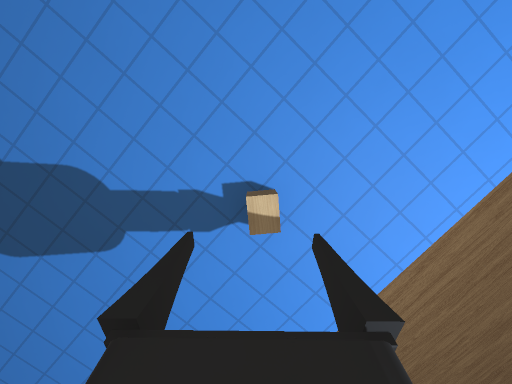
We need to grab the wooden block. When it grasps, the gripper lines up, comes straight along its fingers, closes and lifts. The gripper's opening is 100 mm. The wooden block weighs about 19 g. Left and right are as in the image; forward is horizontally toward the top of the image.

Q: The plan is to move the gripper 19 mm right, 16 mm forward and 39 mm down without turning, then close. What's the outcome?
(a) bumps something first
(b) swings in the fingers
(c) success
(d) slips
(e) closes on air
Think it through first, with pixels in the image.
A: Open fingertips: (223, 208) and (321, 210)
Their height above the table: 12 mm
Way in: clear.
The fingers overlap it by 20 mm from their tips.
Width at the pads: 29 mm
Once gripped, the pads press on it head-on.
Weight: about 19 g
Center of mass: (263, 210)
The pads can hold that.
Answer: c
